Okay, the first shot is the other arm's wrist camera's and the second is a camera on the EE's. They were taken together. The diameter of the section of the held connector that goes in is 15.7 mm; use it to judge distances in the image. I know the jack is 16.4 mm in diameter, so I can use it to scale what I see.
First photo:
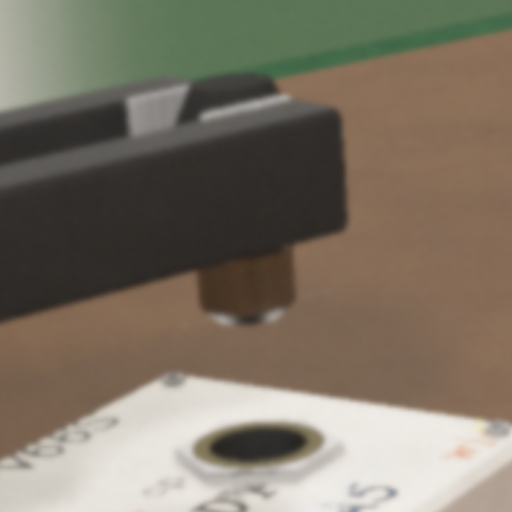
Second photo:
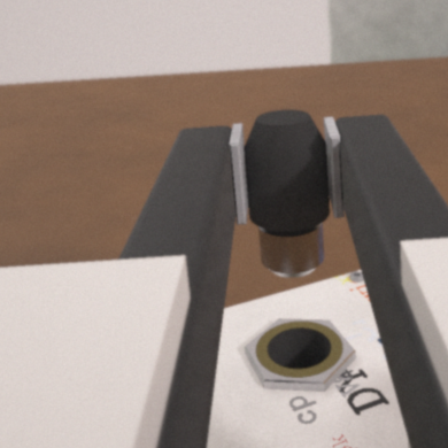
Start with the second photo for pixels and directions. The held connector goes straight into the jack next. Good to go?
Yes. It's lined up and straight, so guide it straight in.
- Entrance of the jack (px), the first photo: [258, 444]
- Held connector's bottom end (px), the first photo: [248, 315]
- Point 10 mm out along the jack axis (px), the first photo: [253, 388]
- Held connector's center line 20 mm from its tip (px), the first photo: [239, 195]
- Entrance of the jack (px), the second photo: [299, 347]
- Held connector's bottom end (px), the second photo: [293, 265]
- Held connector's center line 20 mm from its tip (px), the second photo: [287, 189]
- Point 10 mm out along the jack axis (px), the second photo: [296, 312]
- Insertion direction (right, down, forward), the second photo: [0.08, 0.98, 0.20]
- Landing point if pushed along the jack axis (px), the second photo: [299, 346]
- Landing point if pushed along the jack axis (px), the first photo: [259, 444]
